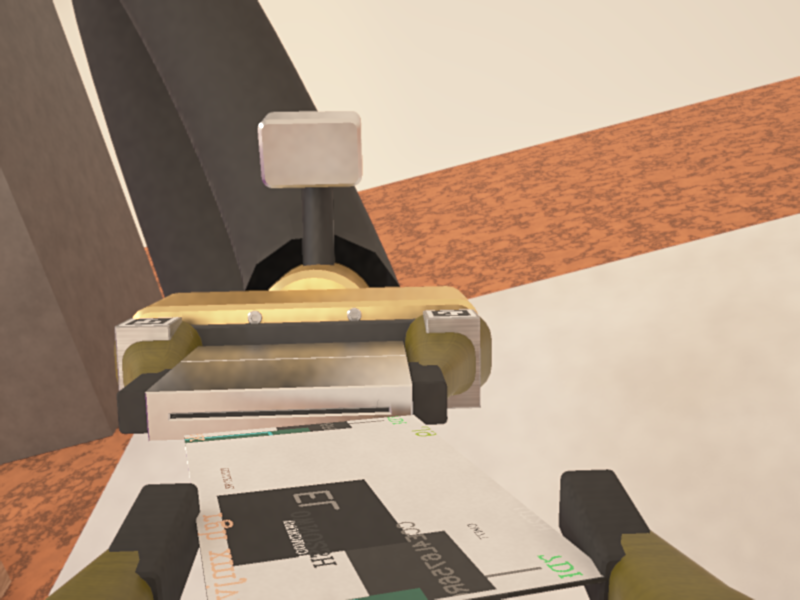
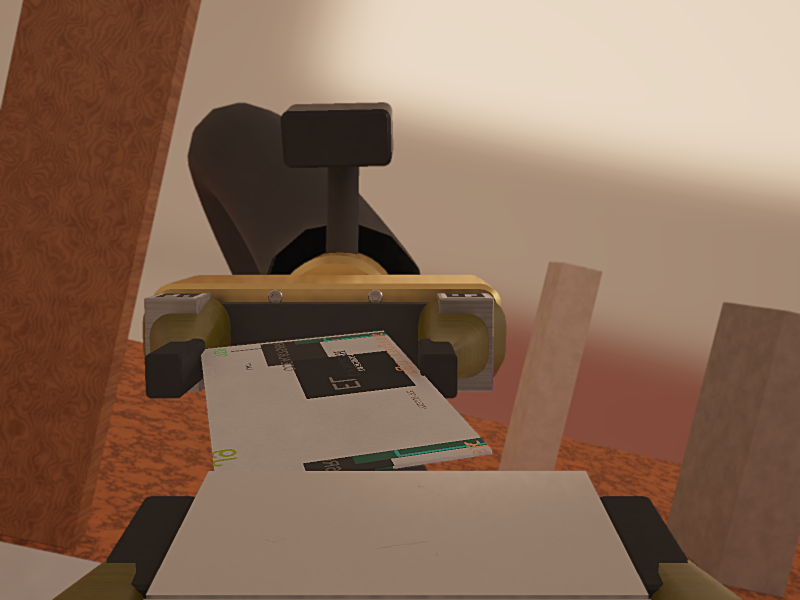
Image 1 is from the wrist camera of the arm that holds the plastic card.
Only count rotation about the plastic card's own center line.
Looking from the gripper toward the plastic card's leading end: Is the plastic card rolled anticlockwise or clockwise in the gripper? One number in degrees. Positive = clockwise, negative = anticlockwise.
1

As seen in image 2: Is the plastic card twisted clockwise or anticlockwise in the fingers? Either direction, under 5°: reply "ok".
ok

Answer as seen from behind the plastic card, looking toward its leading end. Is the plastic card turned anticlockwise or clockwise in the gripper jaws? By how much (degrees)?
Clockwise, 1°
